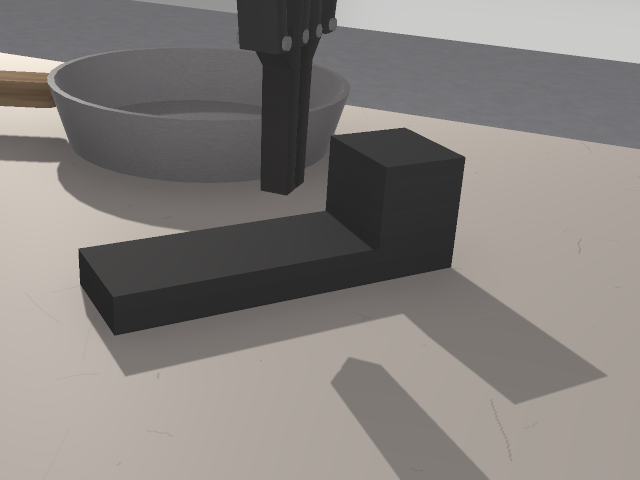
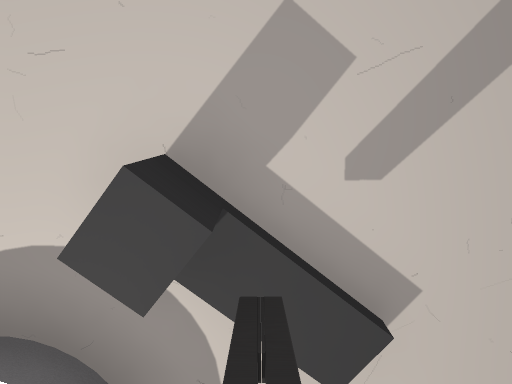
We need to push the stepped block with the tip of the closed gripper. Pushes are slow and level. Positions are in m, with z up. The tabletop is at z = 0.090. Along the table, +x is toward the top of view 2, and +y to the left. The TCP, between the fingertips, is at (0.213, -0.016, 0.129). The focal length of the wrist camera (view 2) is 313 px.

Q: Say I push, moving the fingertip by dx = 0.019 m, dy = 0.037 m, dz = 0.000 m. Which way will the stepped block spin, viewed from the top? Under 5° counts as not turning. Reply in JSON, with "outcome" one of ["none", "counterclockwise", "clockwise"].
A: {"outcome": "none"}

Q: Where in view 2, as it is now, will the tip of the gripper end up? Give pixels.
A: (162, 263)

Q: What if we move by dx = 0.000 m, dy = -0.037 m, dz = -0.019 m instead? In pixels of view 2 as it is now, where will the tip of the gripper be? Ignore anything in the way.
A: (342, 285)

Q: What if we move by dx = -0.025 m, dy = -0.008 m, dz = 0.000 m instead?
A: (279, 365)
